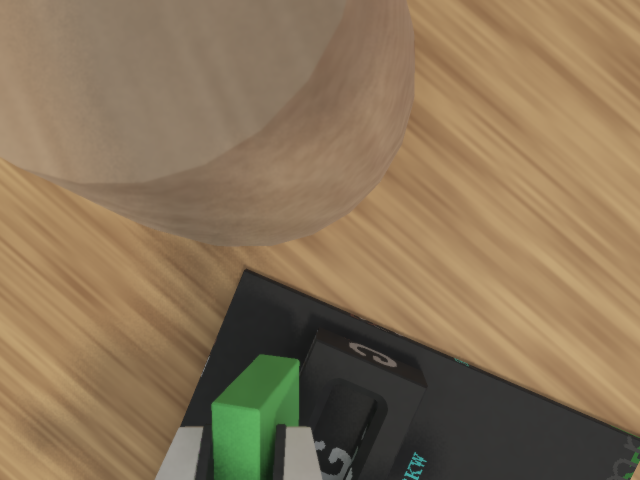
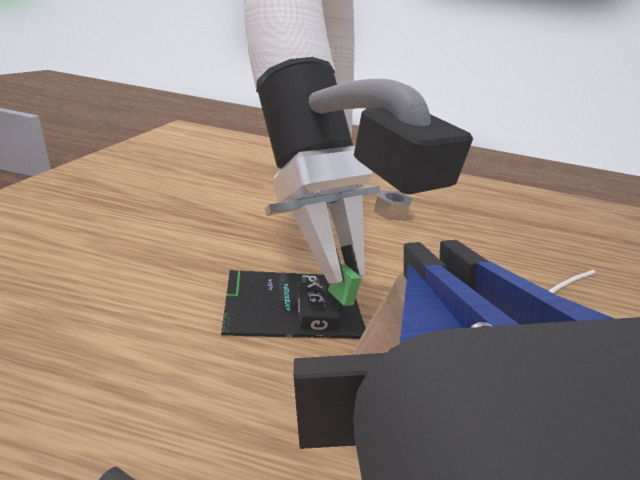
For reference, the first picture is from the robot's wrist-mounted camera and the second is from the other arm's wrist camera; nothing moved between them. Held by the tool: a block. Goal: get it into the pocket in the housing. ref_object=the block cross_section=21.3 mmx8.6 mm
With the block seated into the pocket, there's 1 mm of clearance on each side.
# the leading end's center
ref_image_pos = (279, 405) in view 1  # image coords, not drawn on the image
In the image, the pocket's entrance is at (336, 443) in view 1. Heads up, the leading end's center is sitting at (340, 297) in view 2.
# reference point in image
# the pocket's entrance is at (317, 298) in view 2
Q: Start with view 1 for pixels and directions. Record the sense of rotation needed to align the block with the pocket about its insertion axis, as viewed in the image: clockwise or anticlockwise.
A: clockwise
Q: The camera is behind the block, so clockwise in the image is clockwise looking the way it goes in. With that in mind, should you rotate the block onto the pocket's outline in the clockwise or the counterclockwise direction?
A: Rotate it in the clockwise direction.
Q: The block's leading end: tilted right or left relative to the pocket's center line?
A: right
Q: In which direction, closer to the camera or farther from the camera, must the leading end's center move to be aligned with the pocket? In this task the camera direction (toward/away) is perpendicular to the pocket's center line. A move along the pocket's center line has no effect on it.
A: farther
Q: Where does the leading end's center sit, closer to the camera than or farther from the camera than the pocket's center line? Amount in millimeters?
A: closer, 8 mm
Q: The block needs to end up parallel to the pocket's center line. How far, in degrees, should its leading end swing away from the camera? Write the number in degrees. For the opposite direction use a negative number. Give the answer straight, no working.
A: 9
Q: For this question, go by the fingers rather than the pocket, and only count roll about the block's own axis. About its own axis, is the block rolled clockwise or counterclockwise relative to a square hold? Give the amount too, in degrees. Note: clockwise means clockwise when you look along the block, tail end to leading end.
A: clockwise, 1°
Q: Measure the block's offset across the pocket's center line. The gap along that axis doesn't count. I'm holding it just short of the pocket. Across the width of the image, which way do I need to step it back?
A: To the right.
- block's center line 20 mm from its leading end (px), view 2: (348, 272)
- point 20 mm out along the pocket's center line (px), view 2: (322, 276)
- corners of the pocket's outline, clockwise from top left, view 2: (309, 288), (323, 289), (327, 309), (312, 309)
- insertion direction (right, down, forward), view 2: [-0.13, 0.85, 0.50]
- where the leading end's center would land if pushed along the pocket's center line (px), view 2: (338, 304)
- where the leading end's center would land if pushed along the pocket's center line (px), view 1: (283, 394)
